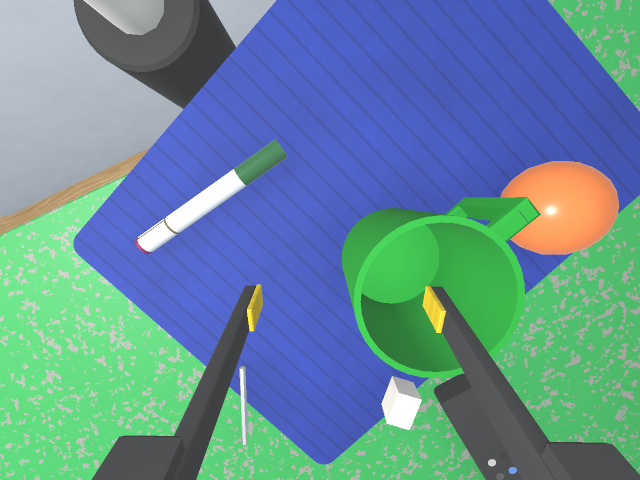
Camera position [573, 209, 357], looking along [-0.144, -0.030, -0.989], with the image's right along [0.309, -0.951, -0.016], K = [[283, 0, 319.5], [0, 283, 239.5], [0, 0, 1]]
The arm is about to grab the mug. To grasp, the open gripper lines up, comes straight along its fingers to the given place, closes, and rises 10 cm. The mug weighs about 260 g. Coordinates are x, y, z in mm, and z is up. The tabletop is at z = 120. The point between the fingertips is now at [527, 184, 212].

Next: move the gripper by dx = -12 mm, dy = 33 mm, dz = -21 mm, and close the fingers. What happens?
A finger hits the mug on the way in.

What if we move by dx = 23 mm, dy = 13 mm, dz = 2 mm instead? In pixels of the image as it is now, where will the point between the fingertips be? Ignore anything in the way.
[333, 248]

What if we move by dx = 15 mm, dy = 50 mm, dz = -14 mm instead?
[266, 235]

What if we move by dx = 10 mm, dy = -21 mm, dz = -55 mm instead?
[369, 264]

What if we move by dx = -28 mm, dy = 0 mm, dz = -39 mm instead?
[326, 312]
